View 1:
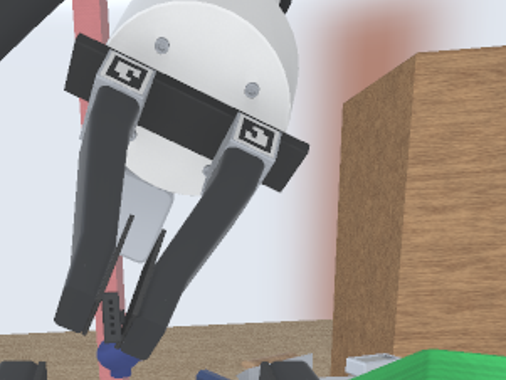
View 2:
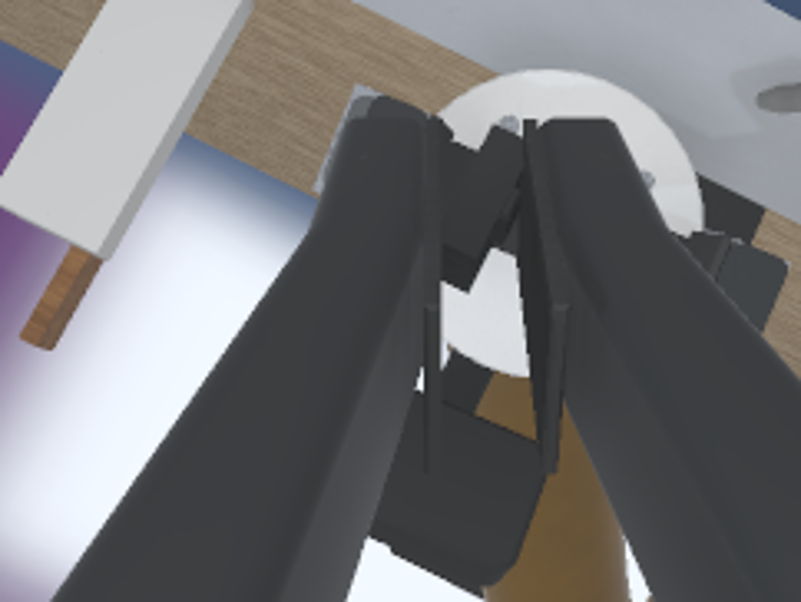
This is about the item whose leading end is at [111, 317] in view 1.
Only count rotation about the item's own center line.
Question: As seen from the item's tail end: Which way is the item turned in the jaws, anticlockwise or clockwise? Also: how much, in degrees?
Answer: 26° clockwise

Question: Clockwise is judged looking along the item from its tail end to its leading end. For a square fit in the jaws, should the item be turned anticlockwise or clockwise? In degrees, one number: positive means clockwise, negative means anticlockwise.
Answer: -26

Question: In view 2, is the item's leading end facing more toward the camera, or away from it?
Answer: Away
